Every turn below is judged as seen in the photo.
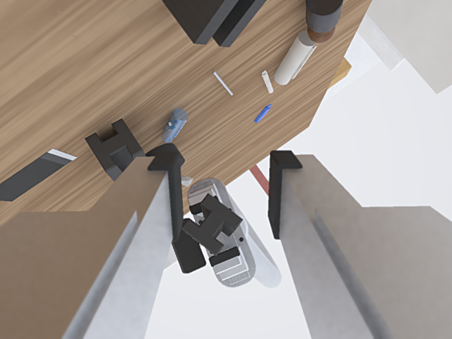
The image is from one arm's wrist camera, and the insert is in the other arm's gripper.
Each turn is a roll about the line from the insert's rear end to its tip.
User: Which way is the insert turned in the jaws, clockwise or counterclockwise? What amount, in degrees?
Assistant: 31 degrees counterclockwise
